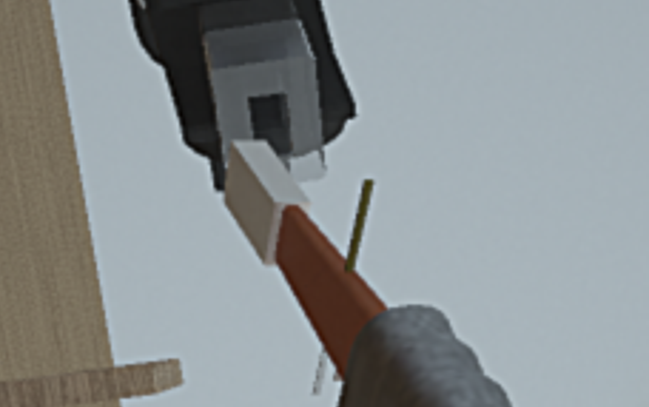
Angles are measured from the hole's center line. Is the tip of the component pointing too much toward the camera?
Yes
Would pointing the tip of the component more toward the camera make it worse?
Yes
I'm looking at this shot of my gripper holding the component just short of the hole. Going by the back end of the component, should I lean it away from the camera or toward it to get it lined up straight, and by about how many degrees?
Toward the camera, 5°
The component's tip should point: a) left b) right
b
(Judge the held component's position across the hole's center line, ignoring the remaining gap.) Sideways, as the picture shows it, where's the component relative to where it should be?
Too far left
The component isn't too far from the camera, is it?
No, it isn't.
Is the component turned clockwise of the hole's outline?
Yes.
